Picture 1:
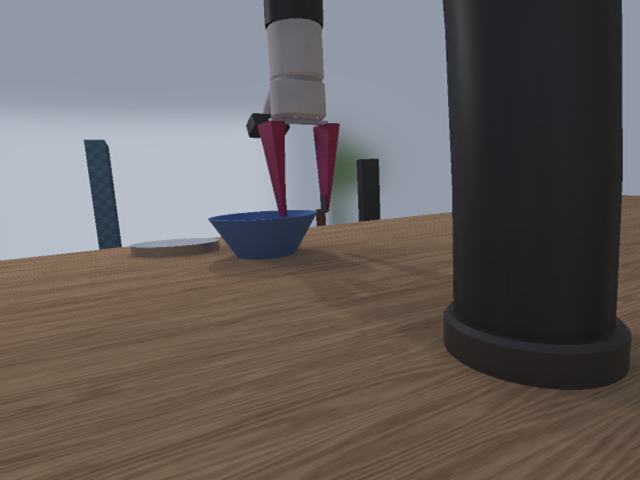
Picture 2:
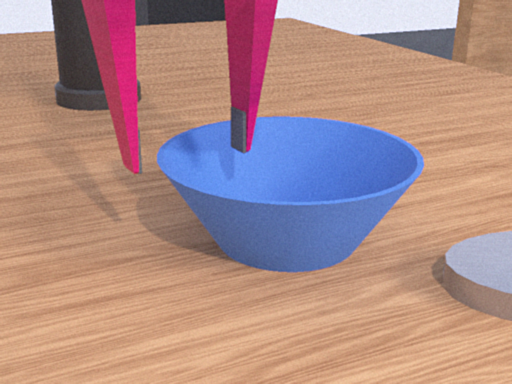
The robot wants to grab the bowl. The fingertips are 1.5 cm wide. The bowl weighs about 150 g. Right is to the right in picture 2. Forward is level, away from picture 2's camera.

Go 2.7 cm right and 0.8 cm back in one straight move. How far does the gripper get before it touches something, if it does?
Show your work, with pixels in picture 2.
Path of the gripper's tip: (189, 159) to (235, 164)
Height above the table: 5.2 cm to 5.2 cm
After 1.2 cm, a finger hits the bowl at (161, 170).
Answer: About 1.2 cm
